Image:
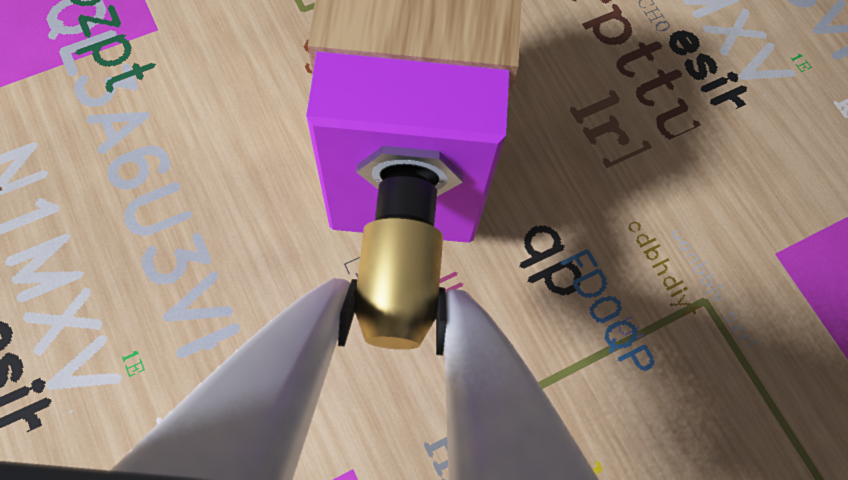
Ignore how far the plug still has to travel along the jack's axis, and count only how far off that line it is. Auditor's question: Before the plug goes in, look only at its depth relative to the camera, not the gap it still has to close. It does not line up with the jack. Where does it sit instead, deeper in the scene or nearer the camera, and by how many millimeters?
Nearer the camera, 1.1 mm
